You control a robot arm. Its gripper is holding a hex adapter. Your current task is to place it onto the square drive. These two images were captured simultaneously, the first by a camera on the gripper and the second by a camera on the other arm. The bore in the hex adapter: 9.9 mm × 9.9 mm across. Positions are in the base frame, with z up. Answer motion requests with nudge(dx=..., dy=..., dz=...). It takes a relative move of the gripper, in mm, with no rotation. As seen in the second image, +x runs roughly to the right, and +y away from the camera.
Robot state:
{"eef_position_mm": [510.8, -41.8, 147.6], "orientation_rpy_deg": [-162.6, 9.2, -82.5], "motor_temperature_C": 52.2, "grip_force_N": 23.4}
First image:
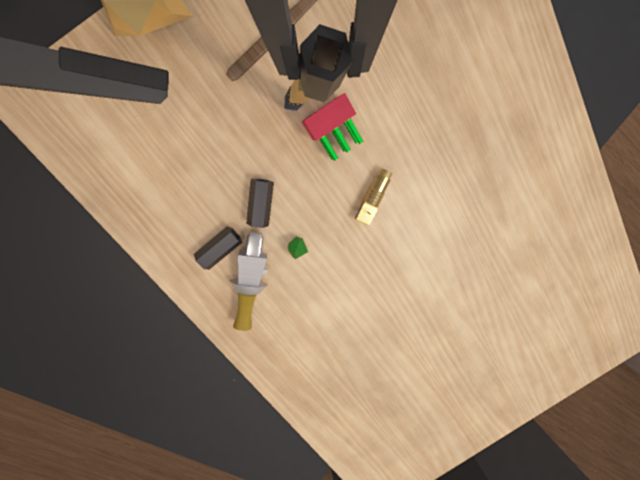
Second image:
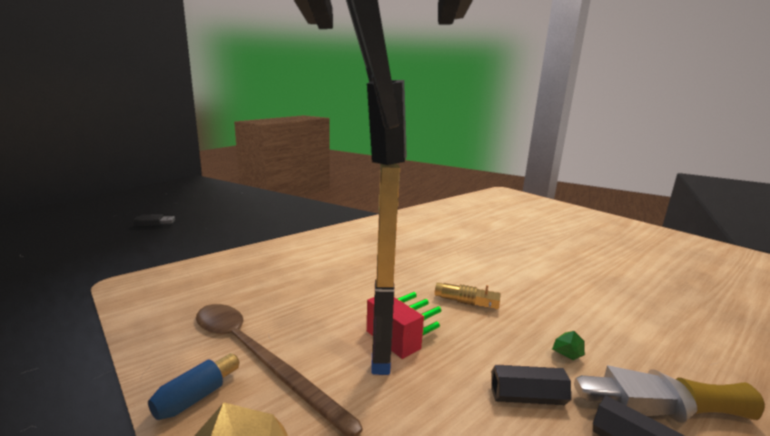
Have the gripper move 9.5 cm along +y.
nudge(dx=0.0, dy=95.0, dz=0.0)
